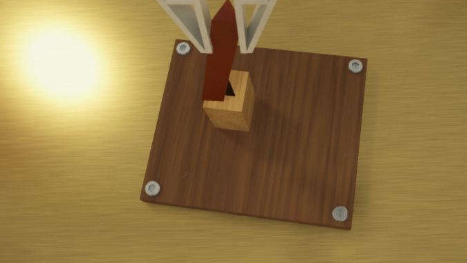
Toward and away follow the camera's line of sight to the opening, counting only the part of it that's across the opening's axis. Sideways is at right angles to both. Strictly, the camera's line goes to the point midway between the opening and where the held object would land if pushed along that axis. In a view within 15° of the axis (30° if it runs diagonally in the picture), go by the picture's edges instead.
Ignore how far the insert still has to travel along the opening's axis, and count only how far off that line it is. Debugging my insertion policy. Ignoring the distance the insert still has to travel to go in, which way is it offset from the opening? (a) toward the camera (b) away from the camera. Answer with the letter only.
a
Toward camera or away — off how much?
5 mm toward the camera.
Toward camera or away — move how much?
5 mm away from the camera.
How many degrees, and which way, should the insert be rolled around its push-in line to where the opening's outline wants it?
8° clockwise.
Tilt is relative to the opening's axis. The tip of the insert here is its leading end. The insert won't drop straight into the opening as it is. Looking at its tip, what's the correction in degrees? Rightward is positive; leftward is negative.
+12°
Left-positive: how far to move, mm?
-6 mm
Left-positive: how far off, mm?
6 mm
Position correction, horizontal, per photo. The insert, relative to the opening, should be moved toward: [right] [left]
Right
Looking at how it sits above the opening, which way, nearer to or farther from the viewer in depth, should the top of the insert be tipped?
Away from the viewer
